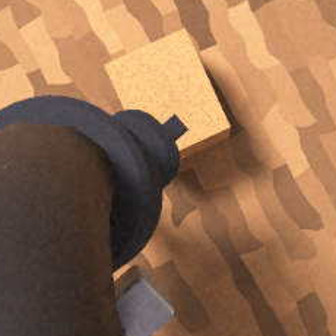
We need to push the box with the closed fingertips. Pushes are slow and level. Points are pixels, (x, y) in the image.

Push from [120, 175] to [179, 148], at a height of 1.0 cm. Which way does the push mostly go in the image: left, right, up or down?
right

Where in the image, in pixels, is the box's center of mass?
[170, 103]

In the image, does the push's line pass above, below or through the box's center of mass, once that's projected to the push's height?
Below it

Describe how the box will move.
It slides, and turns counterclockwise by about 35° (seen from above).
